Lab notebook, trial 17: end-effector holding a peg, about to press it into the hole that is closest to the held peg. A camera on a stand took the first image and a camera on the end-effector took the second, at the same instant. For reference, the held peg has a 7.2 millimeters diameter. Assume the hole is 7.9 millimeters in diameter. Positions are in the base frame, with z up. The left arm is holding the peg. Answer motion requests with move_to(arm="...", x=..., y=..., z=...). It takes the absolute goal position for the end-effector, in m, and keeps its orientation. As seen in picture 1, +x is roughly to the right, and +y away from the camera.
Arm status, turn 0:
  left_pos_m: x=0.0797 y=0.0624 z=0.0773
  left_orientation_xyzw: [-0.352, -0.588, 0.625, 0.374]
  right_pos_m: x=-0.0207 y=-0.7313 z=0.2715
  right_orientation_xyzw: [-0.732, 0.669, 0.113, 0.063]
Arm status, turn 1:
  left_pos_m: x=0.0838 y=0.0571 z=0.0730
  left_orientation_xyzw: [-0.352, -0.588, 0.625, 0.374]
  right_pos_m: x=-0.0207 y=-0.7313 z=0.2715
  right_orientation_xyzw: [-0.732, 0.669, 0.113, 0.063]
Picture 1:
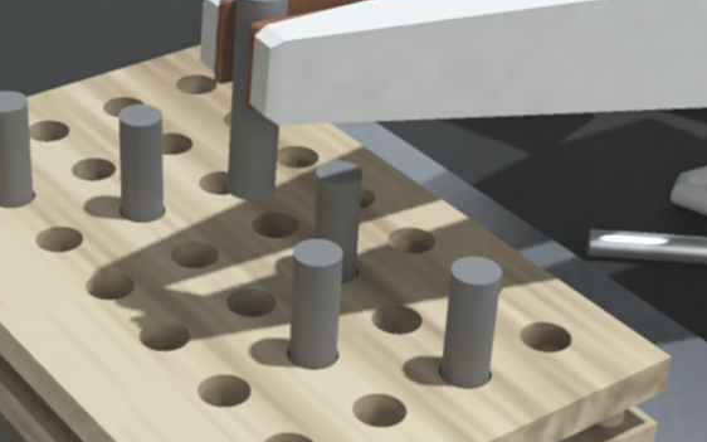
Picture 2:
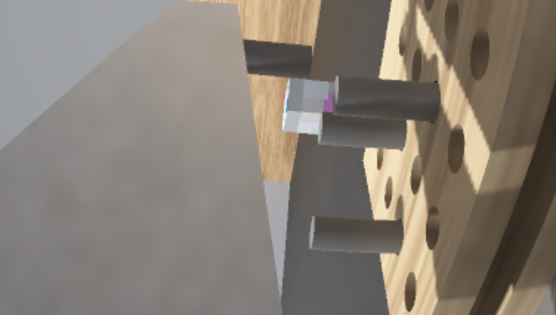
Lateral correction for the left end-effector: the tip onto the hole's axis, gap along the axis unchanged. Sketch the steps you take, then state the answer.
Now at x=0.0838 y=0.0571 z=0.0730
Move by x=0.0006 y=0.0026 z=0.0000
x: 0.0838 + 0.0006 = 0.0844
y: 0.0571 + 0.0026 = 0.0597
z: 0.0730 + 0.0000 = 0.0730
=> move_to(arm="left", x=0.0844, y=0.0597, z=0.0730)
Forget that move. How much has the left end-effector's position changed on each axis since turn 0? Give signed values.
x=0.0041 y=-0.0053 z=-0.0043
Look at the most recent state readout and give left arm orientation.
[-0.352, -0.588, 0.625, 0.374]
